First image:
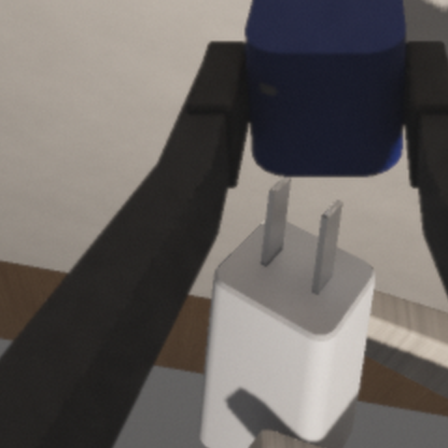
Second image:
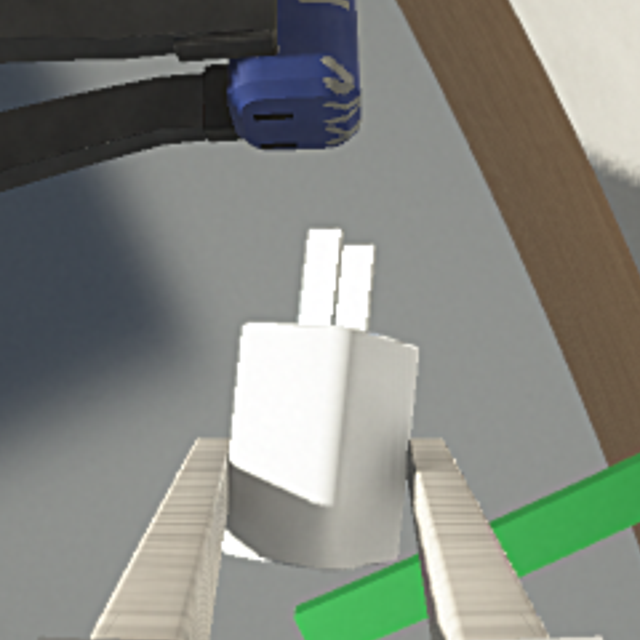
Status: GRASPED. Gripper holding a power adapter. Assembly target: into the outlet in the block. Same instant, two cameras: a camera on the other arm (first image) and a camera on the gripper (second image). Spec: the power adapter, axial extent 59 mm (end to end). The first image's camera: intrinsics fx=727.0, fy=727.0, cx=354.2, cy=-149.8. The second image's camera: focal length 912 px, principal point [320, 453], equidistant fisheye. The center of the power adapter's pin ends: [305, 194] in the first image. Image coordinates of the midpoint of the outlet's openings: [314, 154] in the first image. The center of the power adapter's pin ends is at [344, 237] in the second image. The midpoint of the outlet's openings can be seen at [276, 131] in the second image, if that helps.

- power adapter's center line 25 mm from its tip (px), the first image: [293, 297]
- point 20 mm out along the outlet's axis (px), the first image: [316, 239]
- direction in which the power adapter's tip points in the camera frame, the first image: [0.12, -0.97, -0.19]
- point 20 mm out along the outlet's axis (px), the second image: [277, 229]
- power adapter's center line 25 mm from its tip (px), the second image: [330, 370]
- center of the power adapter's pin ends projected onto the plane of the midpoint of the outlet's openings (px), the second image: [340, 135]
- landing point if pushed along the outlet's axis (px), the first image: [303, 110]
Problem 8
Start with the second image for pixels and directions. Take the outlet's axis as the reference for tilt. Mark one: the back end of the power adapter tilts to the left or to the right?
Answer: left
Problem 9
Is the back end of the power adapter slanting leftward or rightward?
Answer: It slants leftward.
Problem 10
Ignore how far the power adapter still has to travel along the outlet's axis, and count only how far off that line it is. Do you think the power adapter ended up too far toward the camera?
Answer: No
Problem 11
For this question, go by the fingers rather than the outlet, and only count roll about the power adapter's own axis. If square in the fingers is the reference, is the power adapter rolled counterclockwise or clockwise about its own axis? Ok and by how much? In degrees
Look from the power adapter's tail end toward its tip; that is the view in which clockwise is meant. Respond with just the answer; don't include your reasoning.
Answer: 31° counterclockwise
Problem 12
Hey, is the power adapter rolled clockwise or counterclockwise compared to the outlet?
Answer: counterclockwise
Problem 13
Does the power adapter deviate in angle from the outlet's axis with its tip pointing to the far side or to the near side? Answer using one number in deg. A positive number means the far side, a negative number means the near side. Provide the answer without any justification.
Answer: -7
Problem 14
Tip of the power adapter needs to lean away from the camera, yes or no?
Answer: Yes
